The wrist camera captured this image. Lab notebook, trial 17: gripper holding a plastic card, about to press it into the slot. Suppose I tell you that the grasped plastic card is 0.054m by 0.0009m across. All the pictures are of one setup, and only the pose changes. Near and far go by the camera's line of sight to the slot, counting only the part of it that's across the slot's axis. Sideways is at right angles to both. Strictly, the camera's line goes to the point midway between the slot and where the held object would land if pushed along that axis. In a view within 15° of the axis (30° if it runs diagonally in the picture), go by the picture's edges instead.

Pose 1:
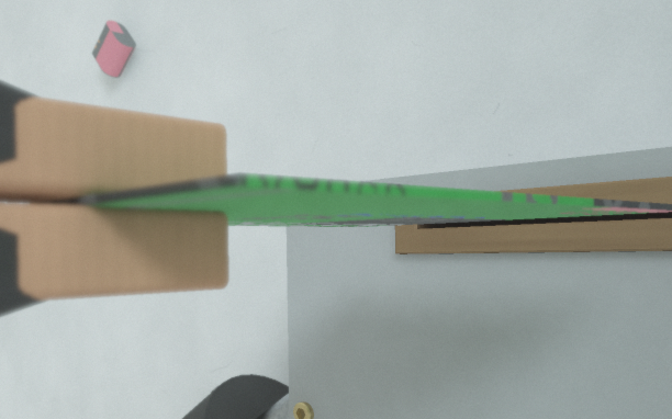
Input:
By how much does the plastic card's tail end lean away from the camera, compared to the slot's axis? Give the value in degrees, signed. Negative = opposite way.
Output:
0
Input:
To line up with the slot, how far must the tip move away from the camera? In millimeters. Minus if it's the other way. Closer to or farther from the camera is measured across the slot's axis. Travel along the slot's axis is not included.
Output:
0.0
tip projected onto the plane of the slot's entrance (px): [547, 219]

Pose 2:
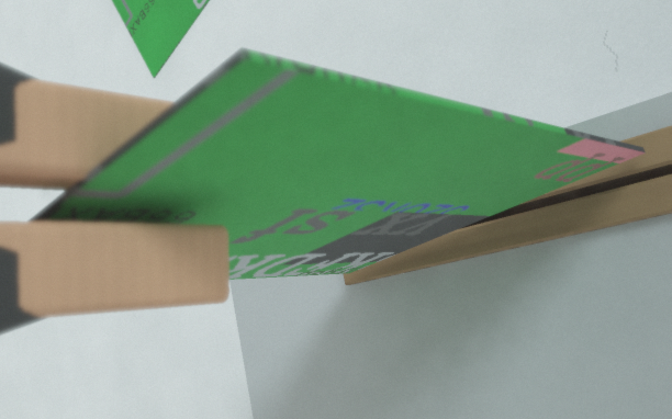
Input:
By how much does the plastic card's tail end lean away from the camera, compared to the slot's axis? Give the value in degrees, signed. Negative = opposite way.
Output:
0
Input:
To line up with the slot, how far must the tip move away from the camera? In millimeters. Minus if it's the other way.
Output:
-2.4
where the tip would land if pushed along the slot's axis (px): [479, 220]

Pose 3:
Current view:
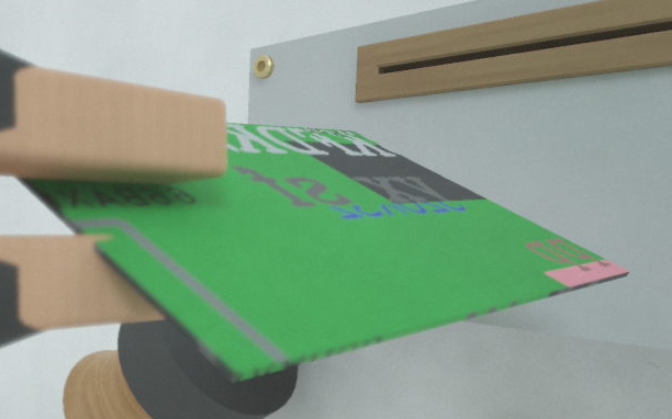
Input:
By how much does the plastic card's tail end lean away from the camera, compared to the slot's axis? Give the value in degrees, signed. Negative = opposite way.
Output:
-1
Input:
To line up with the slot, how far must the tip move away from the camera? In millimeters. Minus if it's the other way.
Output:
10.7
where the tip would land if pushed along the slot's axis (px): [510, 196]

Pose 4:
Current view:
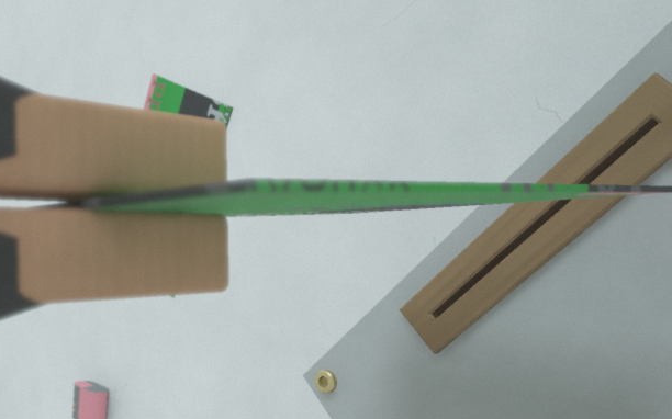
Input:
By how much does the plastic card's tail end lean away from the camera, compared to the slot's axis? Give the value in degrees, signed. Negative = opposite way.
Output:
1
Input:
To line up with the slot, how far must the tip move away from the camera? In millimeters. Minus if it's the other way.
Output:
1.3
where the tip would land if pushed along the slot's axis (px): [539, 206]

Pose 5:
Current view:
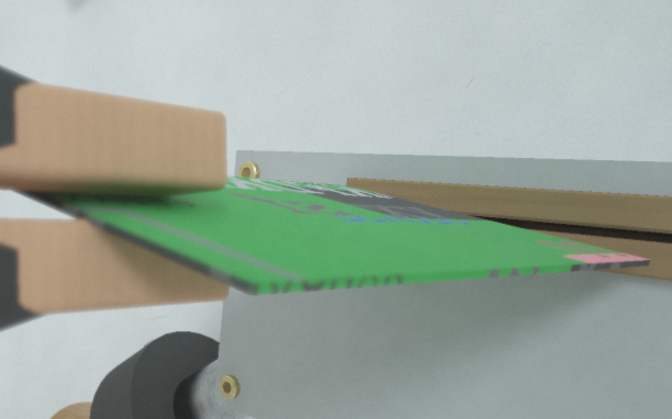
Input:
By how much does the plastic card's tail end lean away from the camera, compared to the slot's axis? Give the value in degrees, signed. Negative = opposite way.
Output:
0
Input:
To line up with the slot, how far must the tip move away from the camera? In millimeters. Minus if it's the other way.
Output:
-3.5
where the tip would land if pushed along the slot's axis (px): [481, 219]

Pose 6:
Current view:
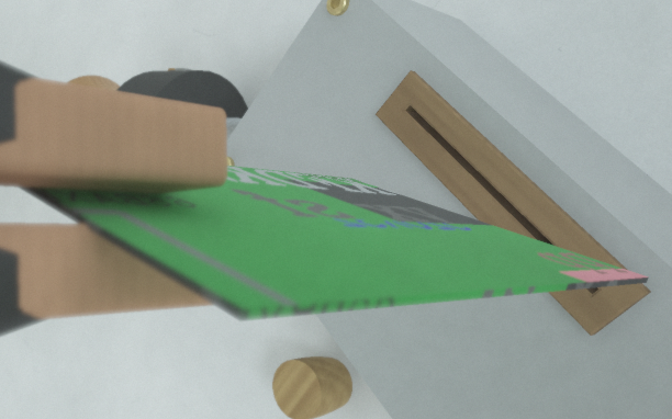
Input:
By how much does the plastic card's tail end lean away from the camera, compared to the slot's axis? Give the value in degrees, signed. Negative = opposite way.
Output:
0
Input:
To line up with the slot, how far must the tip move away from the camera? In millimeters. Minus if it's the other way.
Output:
8.9
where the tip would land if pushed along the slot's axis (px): [533, 224]

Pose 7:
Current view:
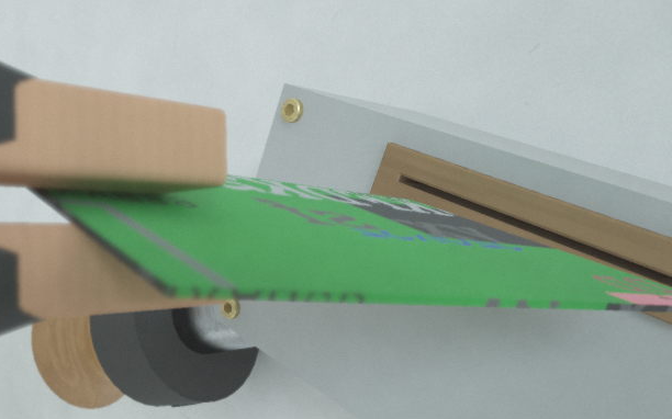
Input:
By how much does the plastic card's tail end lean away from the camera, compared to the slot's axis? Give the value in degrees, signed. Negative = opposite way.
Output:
9
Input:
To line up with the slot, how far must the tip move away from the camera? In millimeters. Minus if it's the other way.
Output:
7.2
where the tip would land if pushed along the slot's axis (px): [568, 245]

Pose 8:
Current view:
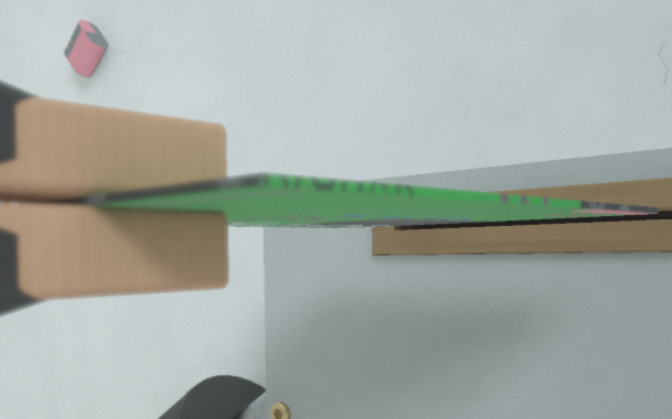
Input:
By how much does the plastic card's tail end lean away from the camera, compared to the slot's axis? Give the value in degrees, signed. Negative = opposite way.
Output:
0
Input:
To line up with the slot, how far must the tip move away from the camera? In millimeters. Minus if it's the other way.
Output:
0.0
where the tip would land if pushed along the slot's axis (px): [521, 221]
